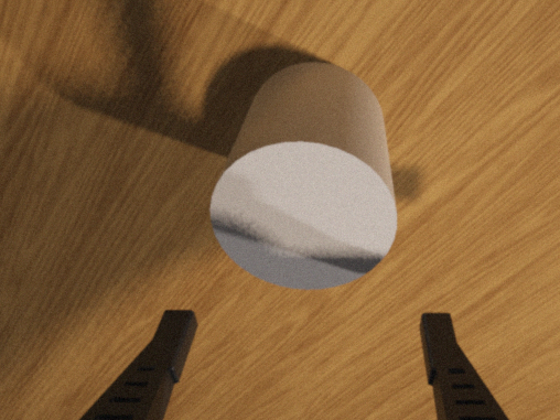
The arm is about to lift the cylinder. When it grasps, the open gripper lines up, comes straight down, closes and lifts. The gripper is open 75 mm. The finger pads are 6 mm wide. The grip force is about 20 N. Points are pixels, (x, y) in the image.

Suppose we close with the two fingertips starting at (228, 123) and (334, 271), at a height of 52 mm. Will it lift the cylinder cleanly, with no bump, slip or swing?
Yes
